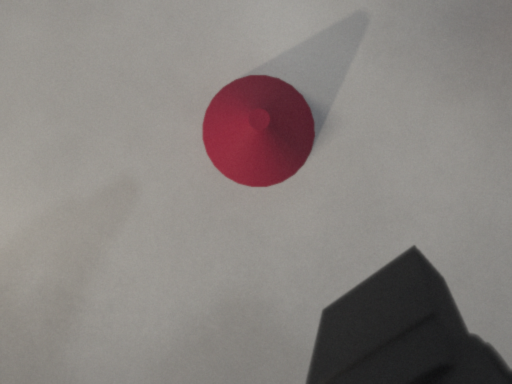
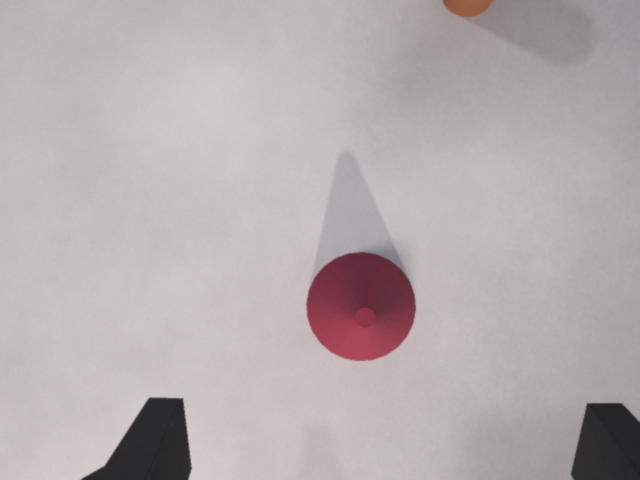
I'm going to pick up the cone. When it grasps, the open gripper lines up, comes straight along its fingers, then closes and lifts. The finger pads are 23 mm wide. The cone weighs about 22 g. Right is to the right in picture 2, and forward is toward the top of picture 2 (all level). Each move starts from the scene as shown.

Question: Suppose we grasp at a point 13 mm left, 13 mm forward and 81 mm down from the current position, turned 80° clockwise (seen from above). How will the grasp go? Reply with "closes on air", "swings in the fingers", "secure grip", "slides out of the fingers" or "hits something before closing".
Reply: closes on air

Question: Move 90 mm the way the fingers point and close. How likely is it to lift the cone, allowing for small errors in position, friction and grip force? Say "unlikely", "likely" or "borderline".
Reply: unlikely

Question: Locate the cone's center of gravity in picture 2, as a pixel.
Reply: [362, 309]

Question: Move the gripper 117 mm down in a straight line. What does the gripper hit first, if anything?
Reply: The table
